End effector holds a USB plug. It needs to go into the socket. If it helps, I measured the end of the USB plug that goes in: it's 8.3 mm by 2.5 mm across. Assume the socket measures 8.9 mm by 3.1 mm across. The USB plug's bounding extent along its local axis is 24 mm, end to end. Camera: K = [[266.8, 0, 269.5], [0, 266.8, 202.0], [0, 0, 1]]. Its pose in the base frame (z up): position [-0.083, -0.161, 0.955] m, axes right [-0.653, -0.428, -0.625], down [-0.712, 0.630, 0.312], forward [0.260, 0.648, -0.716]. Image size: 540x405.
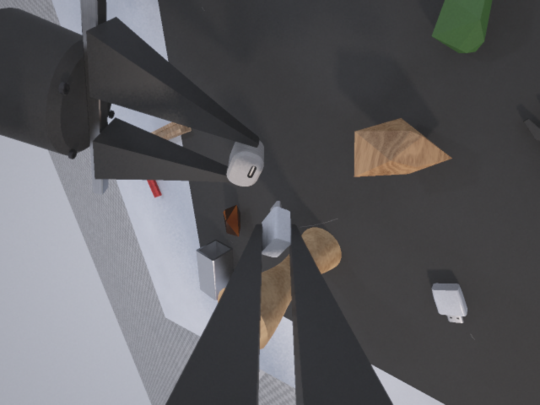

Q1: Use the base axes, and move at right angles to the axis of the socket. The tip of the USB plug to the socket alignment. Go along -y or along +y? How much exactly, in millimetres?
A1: 3 mm +y
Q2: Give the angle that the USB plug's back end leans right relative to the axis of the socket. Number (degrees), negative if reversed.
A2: -0.8
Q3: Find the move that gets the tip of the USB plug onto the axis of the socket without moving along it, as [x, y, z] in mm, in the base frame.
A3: [9.1, 2.8, 8.7]
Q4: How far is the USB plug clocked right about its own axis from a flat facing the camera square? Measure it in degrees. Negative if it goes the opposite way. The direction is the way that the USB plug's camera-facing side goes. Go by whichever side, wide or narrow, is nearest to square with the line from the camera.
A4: 27.6
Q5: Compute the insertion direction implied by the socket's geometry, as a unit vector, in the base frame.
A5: [0.69, 0.00, -0.72]
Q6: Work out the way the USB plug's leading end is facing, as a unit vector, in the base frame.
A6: [0.69, -0.05, -0.72]
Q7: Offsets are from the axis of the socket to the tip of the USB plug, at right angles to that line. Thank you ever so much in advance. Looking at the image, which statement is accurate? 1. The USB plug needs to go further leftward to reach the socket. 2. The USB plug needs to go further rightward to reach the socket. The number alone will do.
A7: 1
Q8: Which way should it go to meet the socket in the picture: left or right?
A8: Left
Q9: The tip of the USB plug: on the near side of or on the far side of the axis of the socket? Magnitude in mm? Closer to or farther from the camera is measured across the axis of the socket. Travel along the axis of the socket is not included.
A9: 2 mm to the far side
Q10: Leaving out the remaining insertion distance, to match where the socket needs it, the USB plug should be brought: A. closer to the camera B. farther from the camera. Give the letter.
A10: A
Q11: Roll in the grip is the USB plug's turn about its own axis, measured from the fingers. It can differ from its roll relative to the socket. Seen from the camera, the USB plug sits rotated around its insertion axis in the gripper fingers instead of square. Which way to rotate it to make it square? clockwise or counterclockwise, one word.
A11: counterclockwise
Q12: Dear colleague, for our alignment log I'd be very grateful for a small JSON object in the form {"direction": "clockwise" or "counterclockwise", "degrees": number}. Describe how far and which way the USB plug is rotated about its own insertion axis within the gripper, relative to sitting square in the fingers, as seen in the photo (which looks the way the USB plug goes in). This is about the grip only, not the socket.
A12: {"direction": "clockwise", "degrees": 26.2}
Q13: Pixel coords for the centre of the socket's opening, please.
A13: (251, 172)
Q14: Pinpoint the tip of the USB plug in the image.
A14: (275, 205)
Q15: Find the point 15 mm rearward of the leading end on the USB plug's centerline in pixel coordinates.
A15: (275, 230)
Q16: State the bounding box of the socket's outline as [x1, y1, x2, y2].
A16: [247, 165, 256, 178]
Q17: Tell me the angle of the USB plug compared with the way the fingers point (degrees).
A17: 2.3
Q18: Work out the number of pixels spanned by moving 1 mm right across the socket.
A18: 1.9
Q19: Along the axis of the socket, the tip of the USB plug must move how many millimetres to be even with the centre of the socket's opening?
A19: 22 mm
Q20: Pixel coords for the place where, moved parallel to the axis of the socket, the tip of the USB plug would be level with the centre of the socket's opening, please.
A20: (275, 176)
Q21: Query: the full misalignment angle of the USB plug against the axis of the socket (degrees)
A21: 2.8
